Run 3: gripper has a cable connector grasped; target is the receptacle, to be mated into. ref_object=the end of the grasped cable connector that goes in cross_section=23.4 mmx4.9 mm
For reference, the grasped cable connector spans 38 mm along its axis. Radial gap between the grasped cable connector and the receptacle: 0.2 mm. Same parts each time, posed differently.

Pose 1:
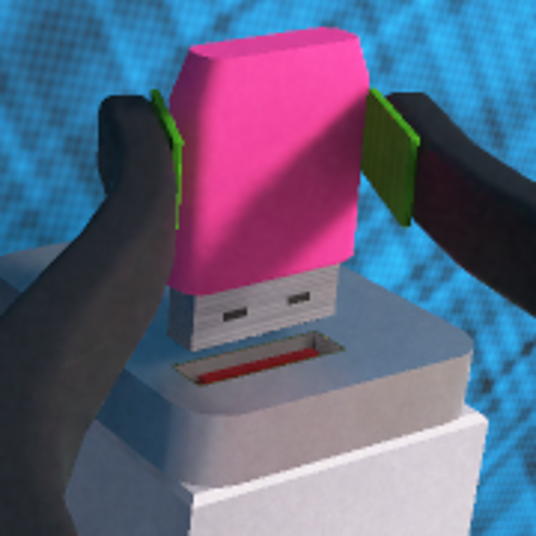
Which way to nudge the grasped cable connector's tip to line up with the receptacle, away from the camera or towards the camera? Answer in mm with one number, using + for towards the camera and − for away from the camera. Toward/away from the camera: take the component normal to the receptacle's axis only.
1.5
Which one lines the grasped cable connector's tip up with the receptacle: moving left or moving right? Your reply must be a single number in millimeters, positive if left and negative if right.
-1.5
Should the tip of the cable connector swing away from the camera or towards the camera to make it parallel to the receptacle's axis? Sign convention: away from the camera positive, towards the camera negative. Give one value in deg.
0
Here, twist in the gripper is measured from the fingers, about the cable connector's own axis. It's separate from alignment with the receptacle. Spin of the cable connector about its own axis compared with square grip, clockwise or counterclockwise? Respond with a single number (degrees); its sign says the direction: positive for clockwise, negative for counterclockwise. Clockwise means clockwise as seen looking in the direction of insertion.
-29
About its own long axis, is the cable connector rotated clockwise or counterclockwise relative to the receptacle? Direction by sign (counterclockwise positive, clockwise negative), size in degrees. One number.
0
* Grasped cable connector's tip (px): (252,326)
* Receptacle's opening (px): (260,357)
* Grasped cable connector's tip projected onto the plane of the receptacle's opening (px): (249,350)

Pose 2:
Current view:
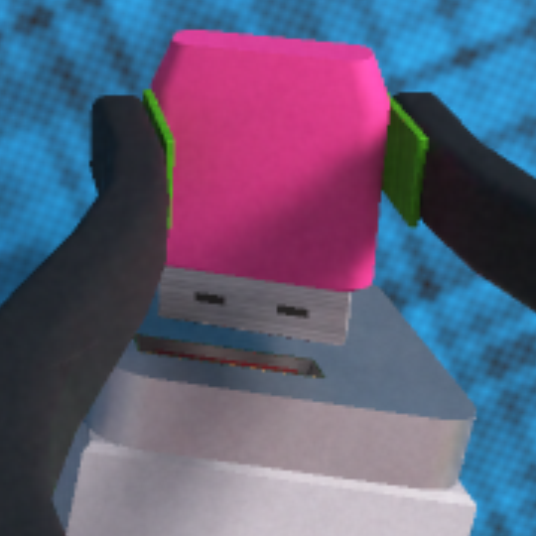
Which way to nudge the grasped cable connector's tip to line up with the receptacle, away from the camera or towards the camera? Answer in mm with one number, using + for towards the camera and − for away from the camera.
0.9
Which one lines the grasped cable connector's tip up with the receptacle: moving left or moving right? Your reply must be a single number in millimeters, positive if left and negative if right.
2.1
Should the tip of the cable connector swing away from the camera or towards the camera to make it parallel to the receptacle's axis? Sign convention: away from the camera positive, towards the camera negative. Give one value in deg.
-8
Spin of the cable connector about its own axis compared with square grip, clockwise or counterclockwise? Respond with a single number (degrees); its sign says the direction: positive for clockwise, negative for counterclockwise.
21
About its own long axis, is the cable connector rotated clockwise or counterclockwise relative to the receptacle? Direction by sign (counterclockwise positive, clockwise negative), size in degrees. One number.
-21
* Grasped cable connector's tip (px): (252,323)
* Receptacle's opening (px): (227,356)
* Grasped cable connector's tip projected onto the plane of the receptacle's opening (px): (244,357)

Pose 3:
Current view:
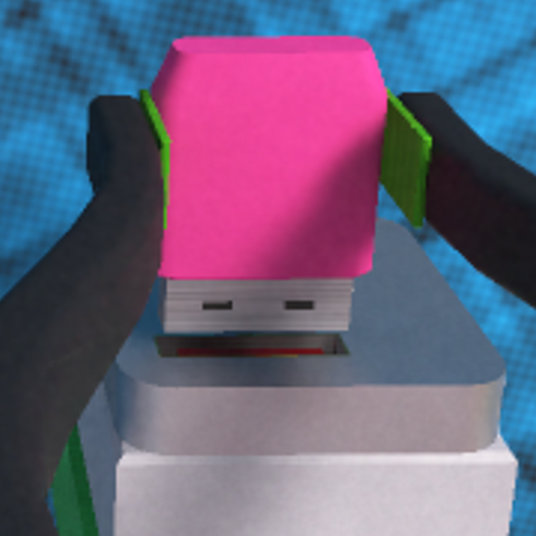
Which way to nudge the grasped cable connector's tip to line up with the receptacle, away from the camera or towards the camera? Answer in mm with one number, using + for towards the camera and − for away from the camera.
0.0
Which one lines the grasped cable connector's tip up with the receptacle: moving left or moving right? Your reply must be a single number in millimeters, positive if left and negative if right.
0.0
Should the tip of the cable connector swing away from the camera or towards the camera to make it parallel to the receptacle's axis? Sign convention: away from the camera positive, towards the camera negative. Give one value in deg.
0
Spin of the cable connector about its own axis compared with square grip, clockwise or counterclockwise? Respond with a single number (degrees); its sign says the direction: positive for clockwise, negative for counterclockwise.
0
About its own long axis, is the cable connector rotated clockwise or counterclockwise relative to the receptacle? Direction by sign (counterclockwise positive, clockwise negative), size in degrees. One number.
0
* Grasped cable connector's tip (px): (252,323)
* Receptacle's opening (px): (250,345)
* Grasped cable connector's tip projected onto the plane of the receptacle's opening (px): (250,345)

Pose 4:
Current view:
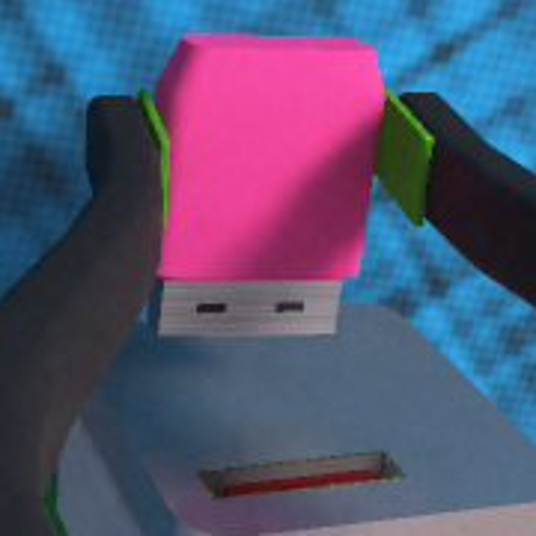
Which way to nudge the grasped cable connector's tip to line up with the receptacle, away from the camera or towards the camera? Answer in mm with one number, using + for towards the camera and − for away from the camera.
14.2
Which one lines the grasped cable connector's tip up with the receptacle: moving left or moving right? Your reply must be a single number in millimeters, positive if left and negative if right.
-8.6
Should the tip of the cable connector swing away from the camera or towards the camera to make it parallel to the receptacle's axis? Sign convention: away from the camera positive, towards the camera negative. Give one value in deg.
4
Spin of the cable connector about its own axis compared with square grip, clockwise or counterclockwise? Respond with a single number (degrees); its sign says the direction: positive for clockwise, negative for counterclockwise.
-9
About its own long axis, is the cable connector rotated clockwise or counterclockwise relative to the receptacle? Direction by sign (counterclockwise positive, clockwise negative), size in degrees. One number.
-1
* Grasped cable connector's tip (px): (239,327)
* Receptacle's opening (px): (301,474)
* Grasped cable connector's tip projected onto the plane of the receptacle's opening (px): (234,405)

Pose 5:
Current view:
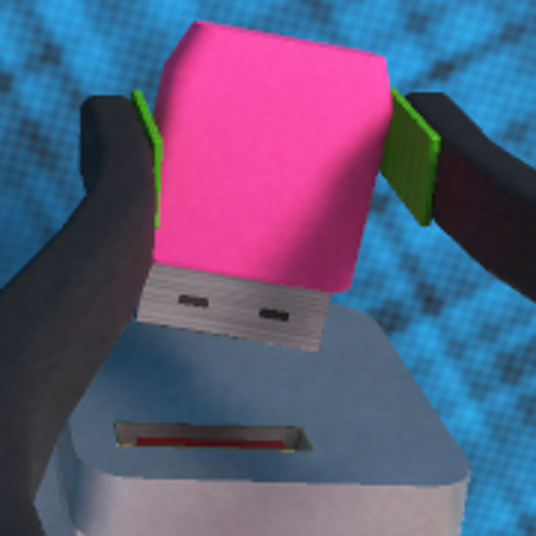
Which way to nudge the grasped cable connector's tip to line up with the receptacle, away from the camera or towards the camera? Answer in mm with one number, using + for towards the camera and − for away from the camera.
2.7
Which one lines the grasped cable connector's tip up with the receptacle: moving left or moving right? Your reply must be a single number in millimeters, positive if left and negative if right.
0.0
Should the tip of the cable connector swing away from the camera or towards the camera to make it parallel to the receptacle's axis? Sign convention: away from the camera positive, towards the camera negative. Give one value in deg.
10
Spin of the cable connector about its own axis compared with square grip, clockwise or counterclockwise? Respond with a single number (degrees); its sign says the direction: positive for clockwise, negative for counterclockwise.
-3
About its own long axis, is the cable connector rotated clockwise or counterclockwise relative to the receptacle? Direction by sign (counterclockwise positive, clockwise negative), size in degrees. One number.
2
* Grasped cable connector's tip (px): (222,330)
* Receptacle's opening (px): (211,436)
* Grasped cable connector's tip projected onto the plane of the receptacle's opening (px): (212,425)

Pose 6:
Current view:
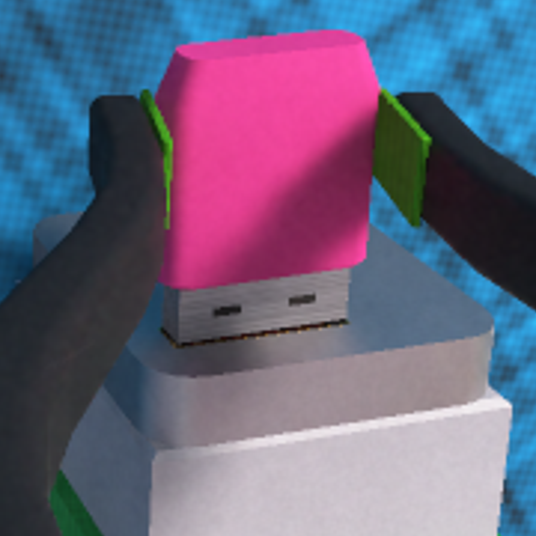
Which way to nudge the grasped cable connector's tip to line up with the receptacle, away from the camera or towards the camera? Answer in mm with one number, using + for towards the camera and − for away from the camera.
0.0
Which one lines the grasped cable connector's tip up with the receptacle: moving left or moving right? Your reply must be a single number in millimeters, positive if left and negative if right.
0.0
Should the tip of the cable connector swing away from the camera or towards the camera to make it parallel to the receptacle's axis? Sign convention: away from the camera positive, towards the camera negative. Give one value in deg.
0
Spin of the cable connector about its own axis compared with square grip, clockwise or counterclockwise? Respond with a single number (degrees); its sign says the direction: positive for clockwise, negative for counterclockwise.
-15
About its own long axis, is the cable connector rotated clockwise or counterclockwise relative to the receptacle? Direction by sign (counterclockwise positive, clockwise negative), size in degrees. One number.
0
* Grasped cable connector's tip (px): (254,323)
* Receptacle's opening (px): (254,325)
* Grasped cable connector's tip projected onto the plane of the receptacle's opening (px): (254,325)

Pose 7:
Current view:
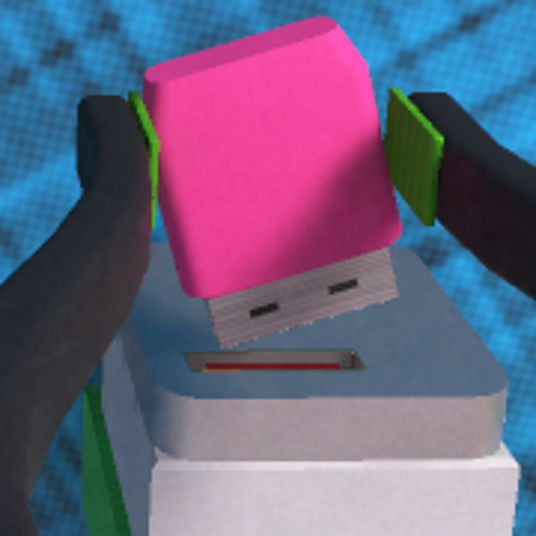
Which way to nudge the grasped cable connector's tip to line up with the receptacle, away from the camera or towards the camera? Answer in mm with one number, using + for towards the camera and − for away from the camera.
-14.1
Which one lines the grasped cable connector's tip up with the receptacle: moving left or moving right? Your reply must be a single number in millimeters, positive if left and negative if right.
3.5
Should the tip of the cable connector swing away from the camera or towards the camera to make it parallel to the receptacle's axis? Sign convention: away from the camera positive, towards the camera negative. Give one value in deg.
-6
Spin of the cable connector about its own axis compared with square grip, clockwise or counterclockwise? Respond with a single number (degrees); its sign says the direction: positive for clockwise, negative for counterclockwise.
-4
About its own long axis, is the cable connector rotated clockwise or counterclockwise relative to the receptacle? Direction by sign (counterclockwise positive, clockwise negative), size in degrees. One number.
3
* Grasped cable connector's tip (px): (304,315)
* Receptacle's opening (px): (273,360)
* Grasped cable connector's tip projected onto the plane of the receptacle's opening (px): (296,414)

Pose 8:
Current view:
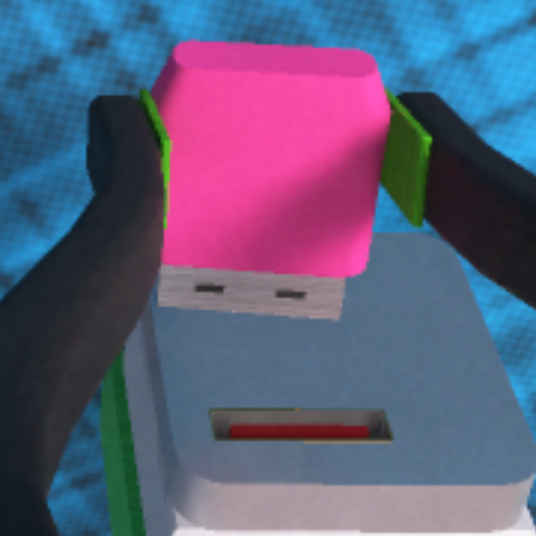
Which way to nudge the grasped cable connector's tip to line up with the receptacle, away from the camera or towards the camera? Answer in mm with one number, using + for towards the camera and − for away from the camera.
0.3
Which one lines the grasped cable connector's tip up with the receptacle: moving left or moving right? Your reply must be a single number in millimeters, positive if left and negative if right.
-9.5
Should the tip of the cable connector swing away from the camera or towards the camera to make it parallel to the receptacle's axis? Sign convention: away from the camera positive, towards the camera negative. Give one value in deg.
3
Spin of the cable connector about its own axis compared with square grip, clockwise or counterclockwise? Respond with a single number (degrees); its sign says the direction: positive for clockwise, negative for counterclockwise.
9
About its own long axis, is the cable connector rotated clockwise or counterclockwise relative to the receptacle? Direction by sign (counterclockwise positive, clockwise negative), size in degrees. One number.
-8
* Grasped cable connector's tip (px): (246,302)
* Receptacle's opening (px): (300,425)
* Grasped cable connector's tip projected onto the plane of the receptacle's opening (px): (230,408)
